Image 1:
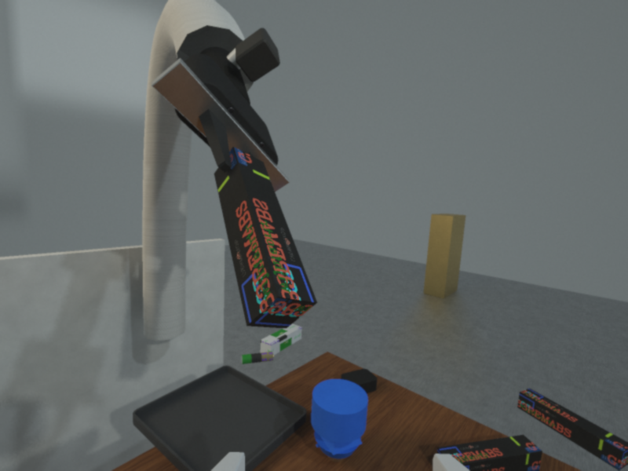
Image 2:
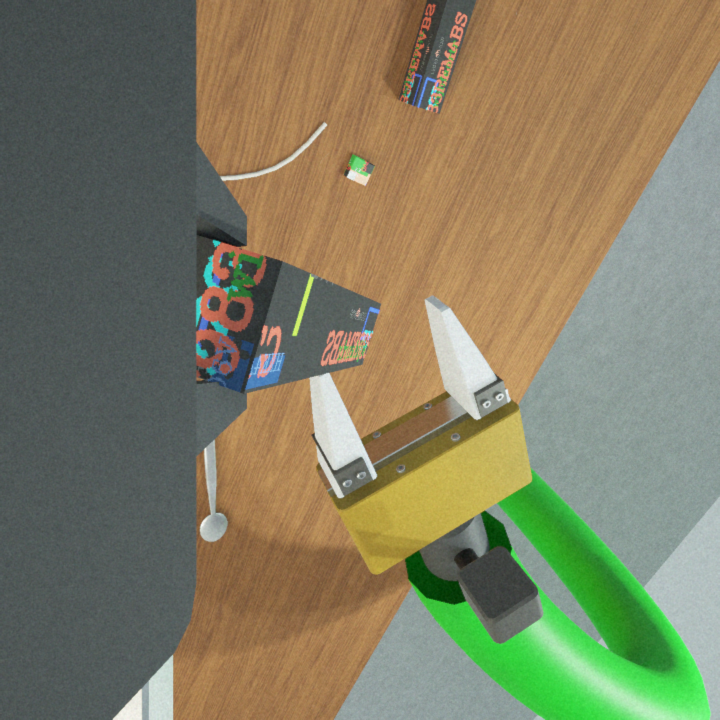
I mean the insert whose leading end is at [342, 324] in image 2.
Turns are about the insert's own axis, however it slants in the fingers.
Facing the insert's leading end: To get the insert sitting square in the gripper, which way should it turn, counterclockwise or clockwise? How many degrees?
Clockwise, 18°

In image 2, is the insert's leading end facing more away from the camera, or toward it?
Away

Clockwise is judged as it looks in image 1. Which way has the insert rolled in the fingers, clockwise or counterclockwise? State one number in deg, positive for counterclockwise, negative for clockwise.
18

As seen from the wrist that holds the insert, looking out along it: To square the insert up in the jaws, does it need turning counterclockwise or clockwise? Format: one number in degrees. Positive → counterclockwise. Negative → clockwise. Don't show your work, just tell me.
18
